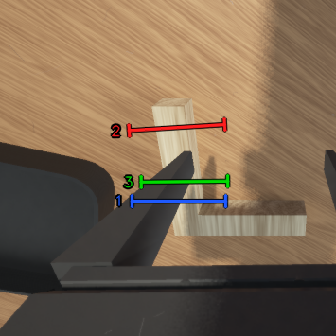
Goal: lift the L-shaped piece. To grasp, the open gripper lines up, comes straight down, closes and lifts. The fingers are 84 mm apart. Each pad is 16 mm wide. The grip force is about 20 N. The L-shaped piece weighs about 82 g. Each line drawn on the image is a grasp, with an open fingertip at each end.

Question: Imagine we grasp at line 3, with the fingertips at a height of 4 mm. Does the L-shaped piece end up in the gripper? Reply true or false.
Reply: true
